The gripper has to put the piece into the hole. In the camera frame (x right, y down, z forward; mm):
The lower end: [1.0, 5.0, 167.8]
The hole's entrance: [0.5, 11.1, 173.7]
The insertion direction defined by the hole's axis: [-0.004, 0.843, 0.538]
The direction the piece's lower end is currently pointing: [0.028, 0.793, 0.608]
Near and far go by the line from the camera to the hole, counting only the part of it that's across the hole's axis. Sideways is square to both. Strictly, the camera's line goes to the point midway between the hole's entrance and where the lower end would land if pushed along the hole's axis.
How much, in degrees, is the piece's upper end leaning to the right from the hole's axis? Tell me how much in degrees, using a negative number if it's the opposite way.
-2
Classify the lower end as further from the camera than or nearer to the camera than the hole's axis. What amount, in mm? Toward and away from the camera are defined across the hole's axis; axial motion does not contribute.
1.7 mm nearer
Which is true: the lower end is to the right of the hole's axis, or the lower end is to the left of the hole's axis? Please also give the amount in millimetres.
0.6 mm right
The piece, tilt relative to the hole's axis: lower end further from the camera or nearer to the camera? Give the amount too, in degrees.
5 degrees further
